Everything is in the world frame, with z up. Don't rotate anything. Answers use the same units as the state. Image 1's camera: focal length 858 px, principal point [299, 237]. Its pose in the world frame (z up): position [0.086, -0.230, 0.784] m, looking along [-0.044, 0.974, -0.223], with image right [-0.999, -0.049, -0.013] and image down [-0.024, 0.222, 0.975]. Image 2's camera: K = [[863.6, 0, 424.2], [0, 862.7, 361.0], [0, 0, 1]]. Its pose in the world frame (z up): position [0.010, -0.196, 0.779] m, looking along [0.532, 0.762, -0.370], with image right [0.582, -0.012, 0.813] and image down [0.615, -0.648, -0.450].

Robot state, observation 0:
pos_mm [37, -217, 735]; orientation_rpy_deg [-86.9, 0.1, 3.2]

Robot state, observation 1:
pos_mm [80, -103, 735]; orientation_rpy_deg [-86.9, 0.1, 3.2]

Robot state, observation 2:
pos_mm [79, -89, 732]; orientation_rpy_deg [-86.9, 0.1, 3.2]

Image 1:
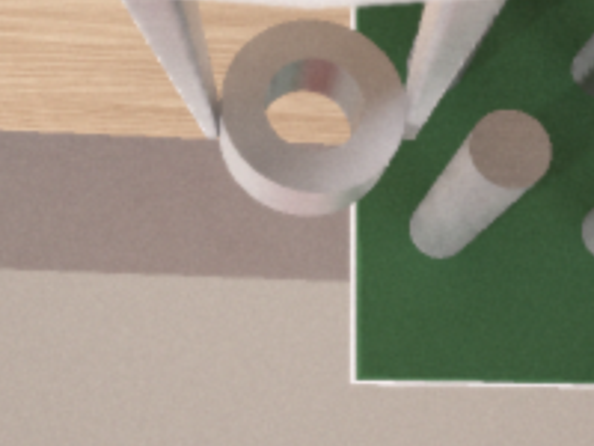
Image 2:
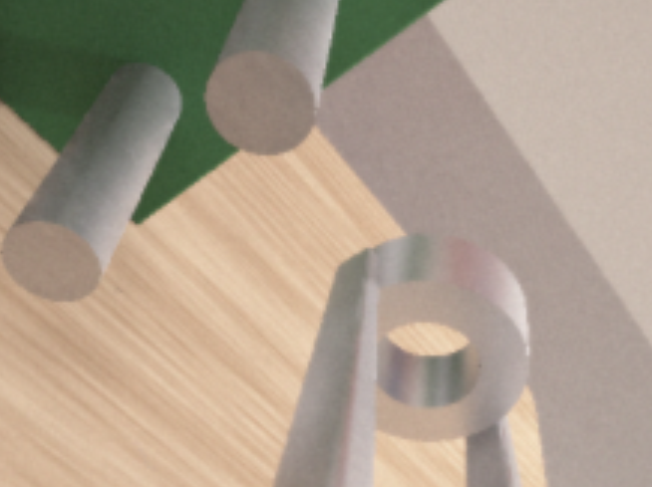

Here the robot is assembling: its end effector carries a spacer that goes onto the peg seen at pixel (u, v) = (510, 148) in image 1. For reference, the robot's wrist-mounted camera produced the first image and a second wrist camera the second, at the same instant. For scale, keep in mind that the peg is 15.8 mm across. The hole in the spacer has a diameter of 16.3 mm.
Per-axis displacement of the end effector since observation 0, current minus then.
[42, 128, -3]
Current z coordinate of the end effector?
732
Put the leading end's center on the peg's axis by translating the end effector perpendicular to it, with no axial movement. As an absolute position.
[40, -89, 730]
